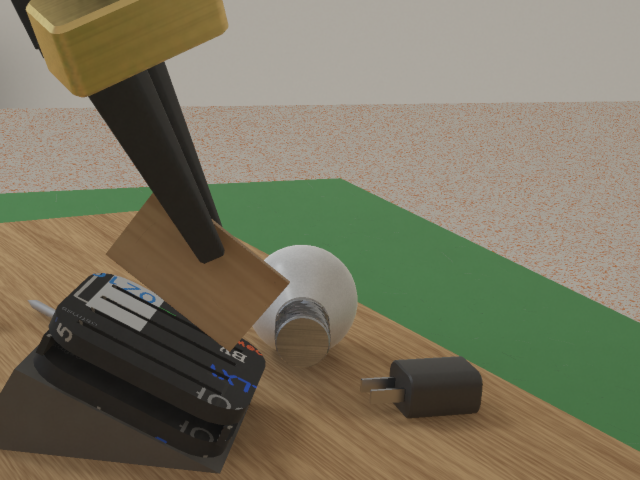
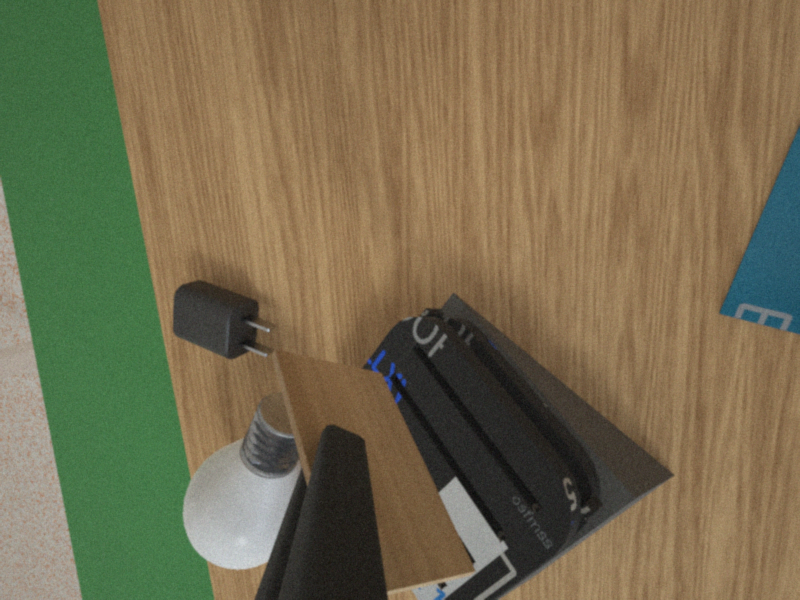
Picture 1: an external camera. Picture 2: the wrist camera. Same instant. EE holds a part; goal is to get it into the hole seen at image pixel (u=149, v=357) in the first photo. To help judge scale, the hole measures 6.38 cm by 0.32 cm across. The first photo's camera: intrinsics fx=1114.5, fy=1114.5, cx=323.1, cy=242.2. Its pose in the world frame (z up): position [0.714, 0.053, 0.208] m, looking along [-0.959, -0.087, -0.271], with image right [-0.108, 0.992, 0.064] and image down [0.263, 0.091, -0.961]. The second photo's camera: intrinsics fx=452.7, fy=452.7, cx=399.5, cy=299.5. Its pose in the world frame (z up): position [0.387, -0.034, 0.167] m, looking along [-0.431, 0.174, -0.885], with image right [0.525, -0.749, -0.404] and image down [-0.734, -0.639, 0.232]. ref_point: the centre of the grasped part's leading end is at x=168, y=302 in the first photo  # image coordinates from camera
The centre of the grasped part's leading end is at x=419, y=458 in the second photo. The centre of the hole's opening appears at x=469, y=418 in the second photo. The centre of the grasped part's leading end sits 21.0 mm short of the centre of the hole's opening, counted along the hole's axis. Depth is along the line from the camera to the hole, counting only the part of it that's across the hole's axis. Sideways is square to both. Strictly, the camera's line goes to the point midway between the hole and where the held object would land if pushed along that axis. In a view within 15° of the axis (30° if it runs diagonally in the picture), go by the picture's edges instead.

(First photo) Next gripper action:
Swing the part's tail end 12° left and 8° farther from the camera, pivoting on its leading end. Move the part 2.9 mm right and 8.6 mm closer to the camera. Then push it straight in.
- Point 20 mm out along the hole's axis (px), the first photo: x=170, y=315
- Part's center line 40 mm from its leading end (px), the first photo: x=225, y=232
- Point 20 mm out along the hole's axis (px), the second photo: x=430, y=430
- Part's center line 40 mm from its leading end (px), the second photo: x=302, y=452
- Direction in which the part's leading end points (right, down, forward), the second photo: [0.69, 0.27, 0.67]
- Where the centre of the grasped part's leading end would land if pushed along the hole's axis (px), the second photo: x=460, y=443
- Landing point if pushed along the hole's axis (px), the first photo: x=147, y=345
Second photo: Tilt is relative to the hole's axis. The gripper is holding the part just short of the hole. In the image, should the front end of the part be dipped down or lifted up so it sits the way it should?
up
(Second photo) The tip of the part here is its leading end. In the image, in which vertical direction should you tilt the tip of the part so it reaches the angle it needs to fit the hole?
Up
